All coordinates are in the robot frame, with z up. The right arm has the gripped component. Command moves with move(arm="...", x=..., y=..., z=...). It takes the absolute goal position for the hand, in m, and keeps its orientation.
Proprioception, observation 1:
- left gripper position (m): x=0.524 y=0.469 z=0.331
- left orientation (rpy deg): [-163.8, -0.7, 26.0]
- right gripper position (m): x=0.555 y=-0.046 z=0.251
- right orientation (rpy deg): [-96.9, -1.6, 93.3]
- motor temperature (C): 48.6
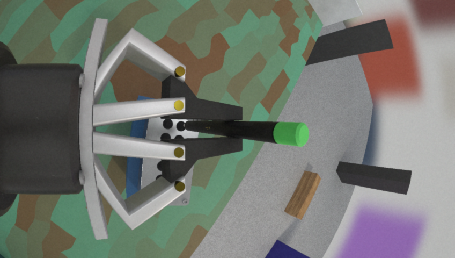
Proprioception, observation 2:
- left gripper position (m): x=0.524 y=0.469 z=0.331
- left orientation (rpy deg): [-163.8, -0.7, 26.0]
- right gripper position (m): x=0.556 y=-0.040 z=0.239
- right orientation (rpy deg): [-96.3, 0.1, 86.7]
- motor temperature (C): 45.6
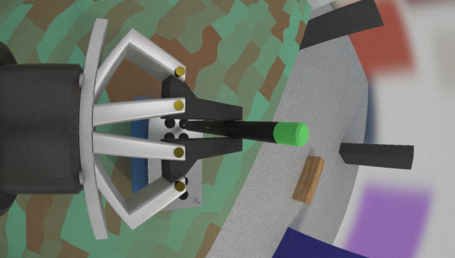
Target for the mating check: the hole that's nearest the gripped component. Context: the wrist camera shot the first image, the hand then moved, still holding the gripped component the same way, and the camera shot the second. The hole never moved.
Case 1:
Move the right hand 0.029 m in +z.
move(arm="right", x=0.556, y=-0.040, z=0.268)

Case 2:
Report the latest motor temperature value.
45.6 C
